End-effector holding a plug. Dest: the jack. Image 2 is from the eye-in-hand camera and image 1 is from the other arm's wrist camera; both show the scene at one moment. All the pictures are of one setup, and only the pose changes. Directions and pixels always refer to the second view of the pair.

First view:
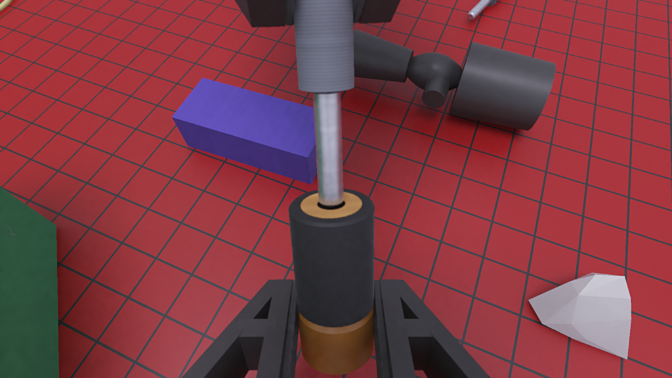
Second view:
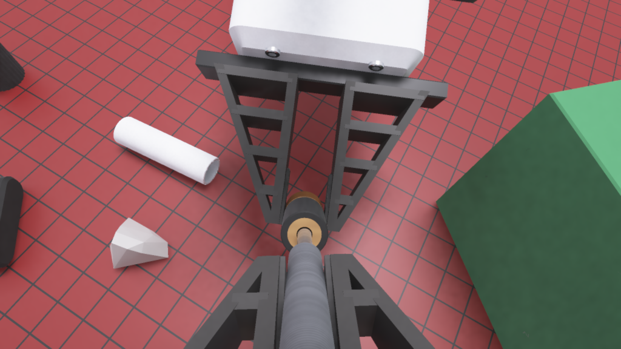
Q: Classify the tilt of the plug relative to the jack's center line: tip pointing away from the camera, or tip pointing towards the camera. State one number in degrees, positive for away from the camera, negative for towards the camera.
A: 0.1
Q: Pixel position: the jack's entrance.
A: (304, 234)
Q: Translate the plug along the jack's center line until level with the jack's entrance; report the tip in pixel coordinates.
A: (304, 234)
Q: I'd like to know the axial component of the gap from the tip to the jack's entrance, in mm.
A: 0 mm

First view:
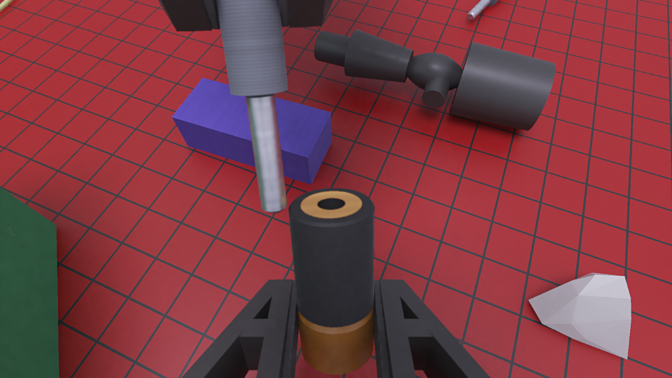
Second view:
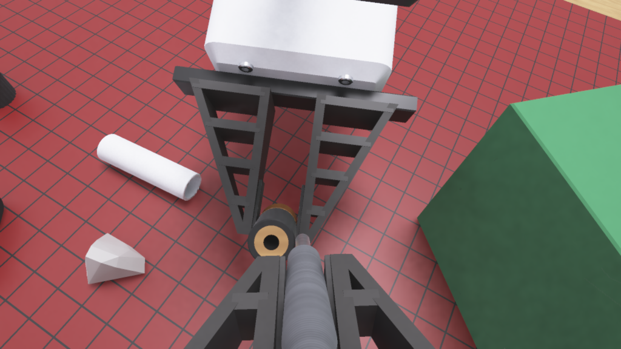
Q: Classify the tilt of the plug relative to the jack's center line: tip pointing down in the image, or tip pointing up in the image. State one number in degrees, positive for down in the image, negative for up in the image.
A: -1.3
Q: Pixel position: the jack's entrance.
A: (271, 242)
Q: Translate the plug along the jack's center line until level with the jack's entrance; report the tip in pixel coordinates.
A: (302, 239)
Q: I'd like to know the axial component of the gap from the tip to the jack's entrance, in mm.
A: 0 mm
